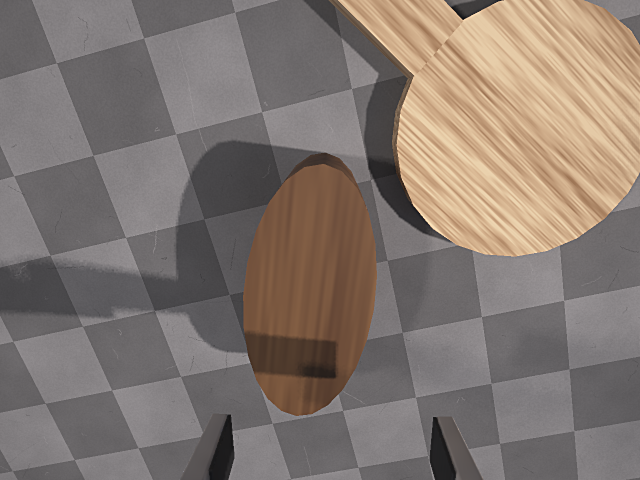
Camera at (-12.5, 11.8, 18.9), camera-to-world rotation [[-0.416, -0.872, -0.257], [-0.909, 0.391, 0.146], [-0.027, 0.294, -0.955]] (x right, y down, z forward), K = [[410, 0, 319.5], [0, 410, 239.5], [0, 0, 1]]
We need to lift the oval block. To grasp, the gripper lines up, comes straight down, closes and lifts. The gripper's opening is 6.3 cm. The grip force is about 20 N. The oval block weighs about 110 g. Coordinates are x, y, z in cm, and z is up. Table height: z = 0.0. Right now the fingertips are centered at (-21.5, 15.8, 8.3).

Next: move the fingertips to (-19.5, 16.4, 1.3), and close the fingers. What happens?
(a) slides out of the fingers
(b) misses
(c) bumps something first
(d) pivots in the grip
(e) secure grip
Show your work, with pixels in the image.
Open fingertips: (237, 297) and (370, 298)
Their height above the table: 1.3 cm
Way in: clear.
The fingers overlap it by 3.1 cm from their tips.
Width at the pads: 5.1 cm
Once gripped, the pads press on it about 5° from head-on.
Weight: about 110 g
Center of mass: (311, 280), 1.3 cm horizontally from the middle of where it's gripped
The pads can hold that.
Answer: e
